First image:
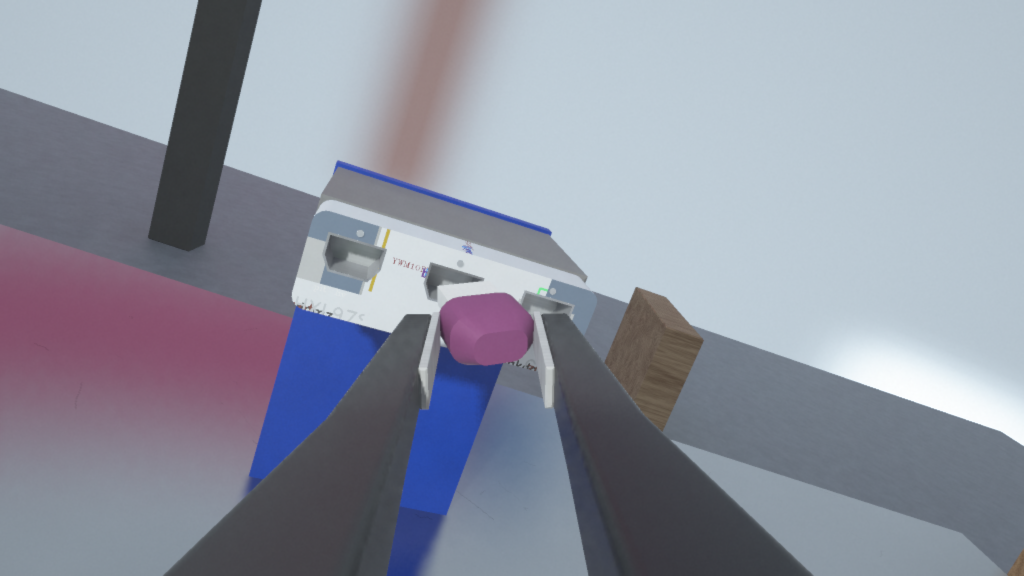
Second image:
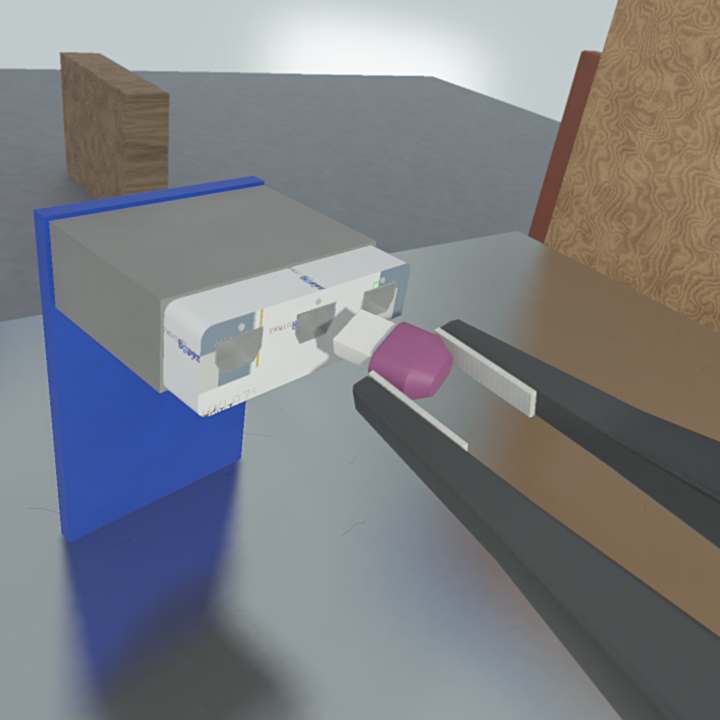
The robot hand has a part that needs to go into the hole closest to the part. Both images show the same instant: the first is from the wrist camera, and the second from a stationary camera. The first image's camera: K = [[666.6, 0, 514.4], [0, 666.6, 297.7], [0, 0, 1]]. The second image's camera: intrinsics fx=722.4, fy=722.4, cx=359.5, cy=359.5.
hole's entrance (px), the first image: [451, 287]
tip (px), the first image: [463, 298]
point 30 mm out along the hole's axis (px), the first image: [461, 323]
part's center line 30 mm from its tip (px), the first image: [499, 344]
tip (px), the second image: [347, 334]
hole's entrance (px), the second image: [315, 323]
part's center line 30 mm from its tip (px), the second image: [436, 374]
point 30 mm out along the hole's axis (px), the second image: [388, 368]
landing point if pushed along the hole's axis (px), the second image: [320, 318]
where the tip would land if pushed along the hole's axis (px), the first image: [460, 286]
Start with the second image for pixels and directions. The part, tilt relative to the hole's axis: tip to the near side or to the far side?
near side
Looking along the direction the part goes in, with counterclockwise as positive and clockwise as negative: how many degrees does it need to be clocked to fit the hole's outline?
-19°
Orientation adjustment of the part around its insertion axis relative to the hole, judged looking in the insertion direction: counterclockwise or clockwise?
clockwise
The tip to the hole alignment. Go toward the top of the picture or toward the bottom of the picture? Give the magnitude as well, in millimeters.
down, 2.1 mm
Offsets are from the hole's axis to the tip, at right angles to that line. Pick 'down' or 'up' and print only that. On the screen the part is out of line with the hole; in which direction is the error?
up
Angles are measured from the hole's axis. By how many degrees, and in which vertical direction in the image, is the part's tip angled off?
7° down
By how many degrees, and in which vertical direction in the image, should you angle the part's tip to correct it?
7° up
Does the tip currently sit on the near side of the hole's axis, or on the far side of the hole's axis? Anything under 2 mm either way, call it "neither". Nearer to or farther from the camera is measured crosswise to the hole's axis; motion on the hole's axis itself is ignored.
neither
